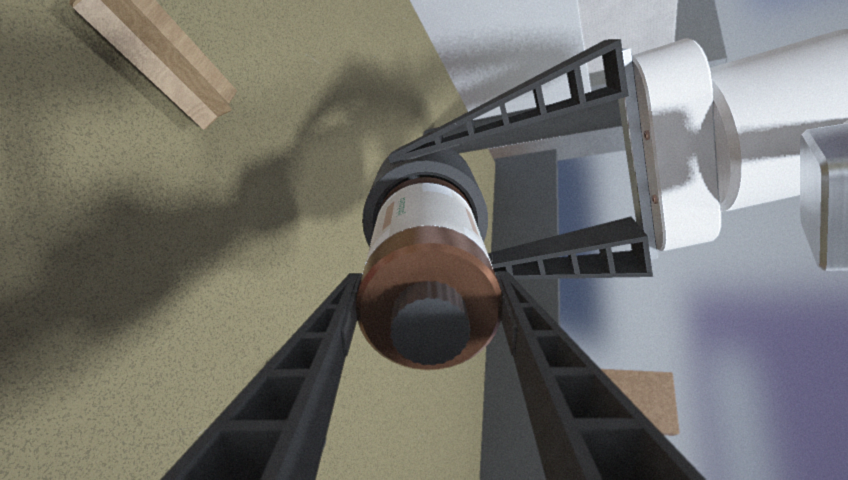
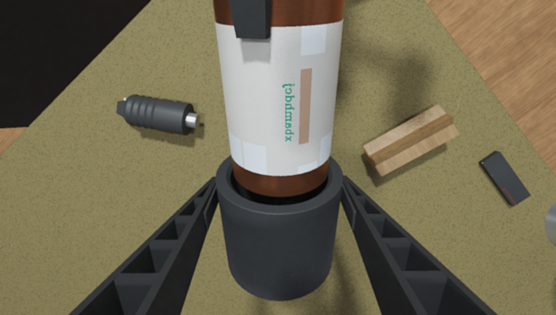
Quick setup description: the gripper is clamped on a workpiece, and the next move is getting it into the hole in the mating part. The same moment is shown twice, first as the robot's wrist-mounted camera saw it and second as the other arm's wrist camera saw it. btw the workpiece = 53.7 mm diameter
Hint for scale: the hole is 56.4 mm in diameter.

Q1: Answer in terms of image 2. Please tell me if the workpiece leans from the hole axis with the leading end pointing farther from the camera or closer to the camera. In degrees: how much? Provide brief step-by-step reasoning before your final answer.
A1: If it were straight, the workpiece would be seen about 57° from end-on
It's seen about 56° from end-on
Its rear end leans 57 - 56 = 1° closer to the camera, so its leading end points farther from the camera
Answer: farther, 1°
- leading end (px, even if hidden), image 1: [425, 222]
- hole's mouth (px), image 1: [425, 223]
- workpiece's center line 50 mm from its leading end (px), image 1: [426, 259]
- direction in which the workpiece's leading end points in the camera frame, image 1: [-0.01, -0.38, 0.93]
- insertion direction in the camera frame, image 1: [0.00, -0.38, 0.93]
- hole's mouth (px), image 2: [279, 170]
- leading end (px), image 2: [280, 169]
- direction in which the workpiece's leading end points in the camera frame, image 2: [0.02, 0.85, 0.52]
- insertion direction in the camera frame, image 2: [0.01, 0.86, 0.51]
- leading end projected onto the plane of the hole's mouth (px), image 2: [280, 170]
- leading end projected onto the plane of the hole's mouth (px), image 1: [425, 221]
